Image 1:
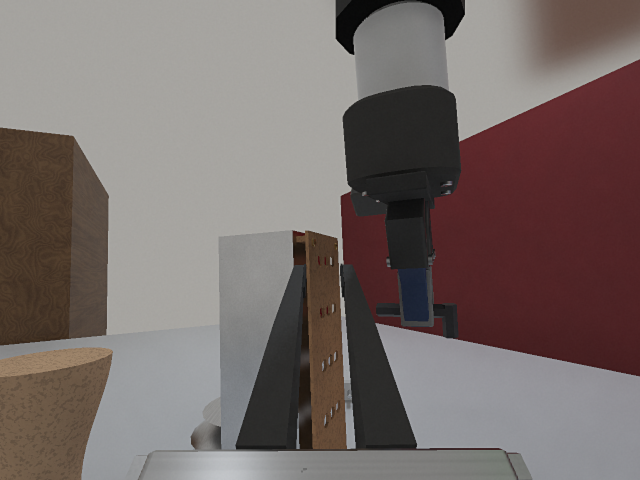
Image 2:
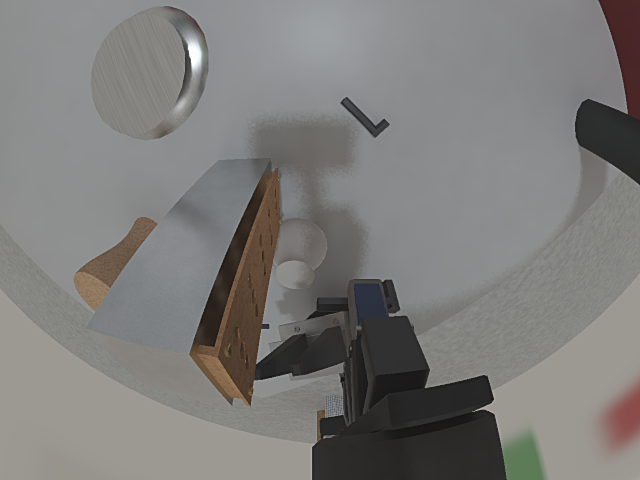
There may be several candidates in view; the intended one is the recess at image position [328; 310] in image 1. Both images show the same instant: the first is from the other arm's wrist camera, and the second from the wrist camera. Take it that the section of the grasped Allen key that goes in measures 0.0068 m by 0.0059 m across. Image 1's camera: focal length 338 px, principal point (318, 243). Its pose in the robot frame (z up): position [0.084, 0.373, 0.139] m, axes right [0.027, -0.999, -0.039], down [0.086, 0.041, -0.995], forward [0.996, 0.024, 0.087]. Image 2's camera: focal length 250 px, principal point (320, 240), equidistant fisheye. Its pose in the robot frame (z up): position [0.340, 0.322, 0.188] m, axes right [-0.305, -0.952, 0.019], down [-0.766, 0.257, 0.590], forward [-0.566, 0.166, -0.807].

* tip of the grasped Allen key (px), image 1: (377, 309)
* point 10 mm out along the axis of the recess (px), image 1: (346, 310)
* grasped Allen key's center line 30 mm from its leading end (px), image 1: (439, 311)
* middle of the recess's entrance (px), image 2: (253, 296)
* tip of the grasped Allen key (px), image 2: (316, 304)
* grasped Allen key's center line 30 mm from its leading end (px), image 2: (383, 304)
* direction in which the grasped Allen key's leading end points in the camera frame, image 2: [-1.00, -0.03, -0.07]
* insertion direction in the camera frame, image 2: [-1.00, -0.02, -0.04]
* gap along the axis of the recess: 27.4 mm
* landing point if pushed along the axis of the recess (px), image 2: (254, 302)
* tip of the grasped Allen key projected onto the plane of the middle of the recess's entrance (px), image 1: (326, 309)
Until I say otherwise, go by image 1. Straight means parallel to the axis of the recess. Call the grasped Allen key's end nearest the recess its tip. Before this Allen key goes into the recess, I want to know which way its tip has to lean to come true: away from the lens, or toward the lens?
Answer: Toward the lens
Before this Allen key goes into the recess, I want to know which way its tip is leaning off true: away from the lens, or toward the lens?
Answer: Away from the lens
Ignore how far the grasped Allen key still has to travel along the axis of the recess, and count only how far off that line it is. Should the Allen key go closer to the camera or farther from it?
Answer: Farther
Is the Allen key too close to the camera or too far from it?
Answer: Too close
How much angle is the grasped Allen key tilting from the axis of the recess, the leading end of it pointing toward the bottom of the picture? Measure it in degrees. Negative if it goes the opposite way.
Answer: -1
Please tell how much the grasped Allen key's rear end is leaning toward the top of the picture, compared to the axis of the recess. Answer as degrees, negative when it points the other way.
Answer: -1
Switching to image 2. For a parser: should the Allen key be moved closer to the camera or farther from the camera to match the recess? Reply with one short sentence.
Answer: It should be moved closer to the camera.
